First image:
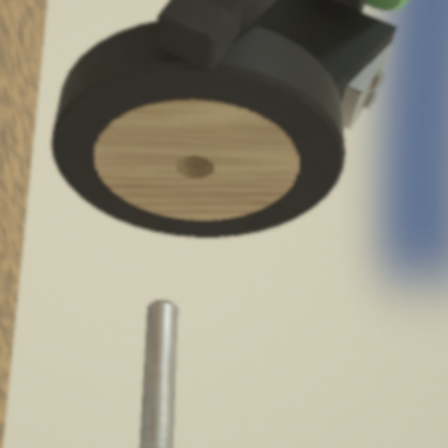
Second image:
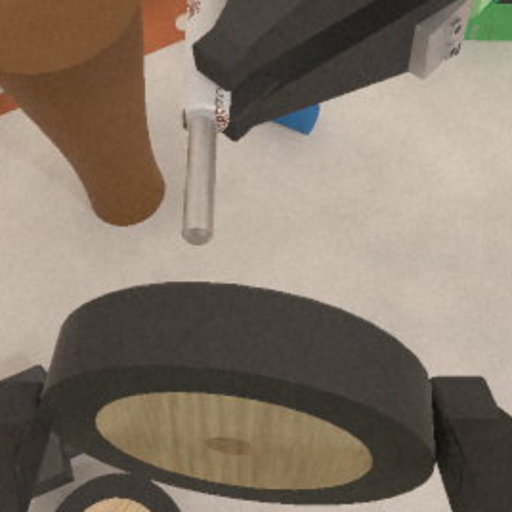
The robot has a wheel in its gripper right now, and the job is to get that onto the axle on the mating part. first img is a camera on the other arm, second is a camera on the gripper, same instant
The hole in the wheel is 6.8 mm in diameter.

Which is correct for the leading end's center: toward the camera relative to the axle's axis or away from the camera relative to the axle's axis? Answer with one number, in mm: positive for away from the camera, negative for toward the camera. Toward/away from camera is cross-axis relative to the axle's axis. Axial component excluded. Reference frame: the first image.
-7.6
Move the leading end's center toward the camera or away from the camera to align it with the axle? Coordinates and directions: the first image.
Away
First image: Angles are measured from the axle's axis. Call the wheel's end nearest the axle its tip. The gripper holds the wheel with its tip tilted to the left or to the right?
The tip is tilted to the left.
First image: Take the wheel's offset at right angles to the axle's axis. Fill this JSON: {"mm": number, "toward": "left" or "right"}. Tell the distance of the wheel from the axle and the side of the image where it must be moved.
{"mm": 4.7, "toward": "left"}
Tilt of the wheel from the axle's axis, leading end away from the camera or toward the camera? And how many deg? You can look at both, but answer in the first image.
Toward, 6°
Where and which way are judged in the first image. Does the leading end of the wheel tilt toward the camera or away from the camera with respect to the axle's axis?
Toward
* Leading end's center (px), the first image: (194, 167)
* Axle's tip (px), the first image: (162, 303)
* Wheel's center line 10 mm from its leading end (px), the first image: (197, 123)
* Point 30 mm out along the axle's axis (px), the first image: (169, 151)
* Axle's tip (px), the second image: (197, 240)
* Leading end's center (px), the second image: (239, 367)
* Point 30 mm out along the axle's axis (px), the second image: (186, 436)
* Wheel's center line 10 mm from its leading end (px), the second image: (231, 444)
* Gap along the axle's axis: 22.4 mm
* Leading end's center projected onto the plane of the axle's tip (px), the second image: (241, 225)
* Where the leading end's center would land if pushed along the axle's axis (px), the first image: (191, 289)
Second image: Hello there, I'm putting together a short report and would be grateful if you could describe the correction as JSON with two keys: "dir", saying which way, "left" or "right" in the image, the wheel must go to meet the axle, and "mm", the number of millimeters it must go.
{"dir": "left", "mm": 7.1}
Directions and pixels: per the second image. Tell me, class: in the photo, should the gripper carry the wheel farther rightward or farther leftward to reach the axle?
It should carry it farther leftward.
